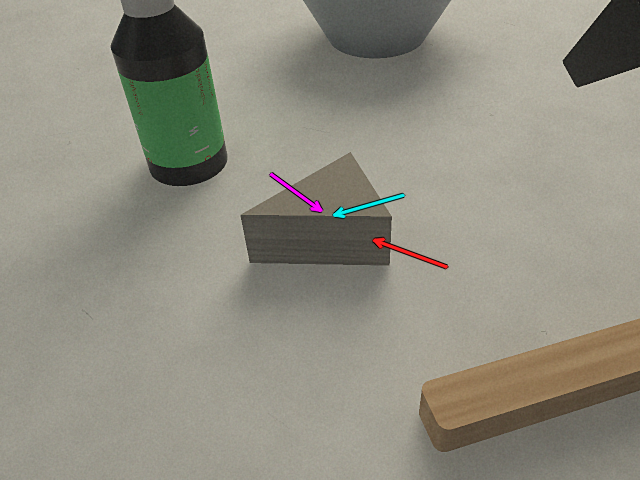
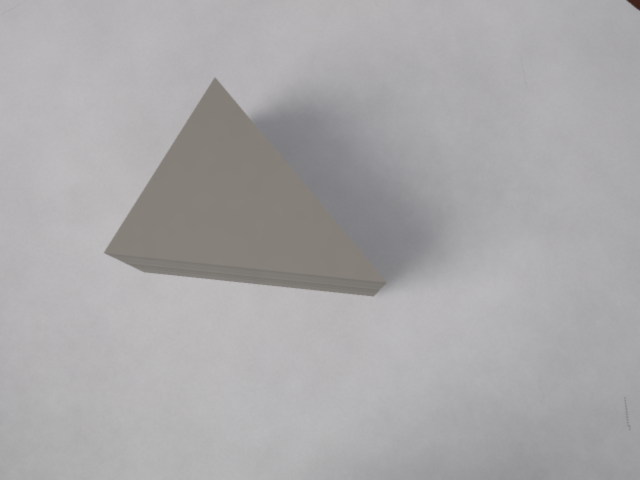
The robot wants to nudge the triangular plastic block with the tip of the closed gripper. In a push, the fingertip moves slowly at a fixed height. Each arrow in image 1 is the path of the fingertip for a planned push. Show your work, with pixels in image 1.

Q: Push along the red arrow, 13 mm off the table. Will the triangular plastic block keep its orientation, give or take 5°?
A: Center of mass: (329, 217)
Path: (446, 266) to (374, 240)
Looking along the push, its line passes 1 mm right of the center of mass.
That leaves almost no lever to turn it.
Answer: Yes.
